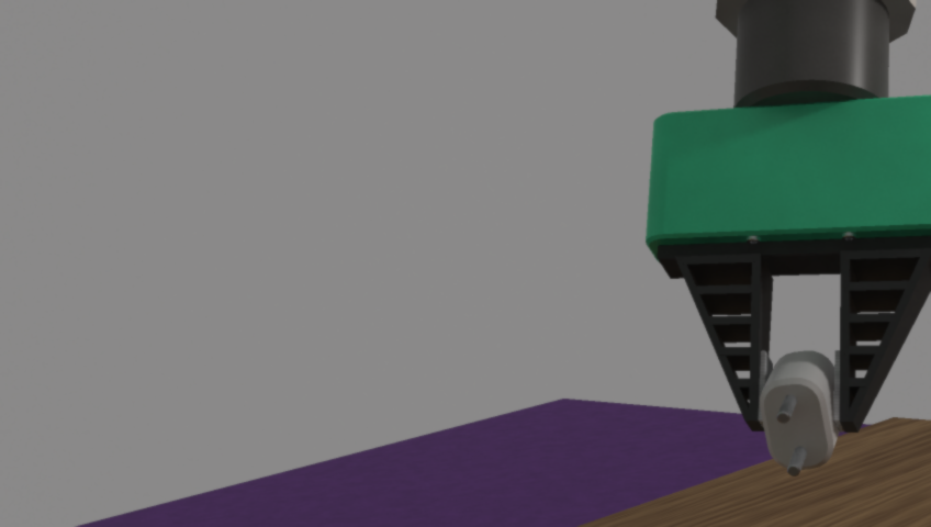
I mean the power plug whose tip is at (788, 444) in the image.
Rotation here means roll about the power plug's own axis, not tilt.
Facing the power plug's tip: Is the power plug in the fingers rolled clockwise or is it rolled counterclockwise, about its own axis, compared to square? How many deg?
6.4° counterclockwise
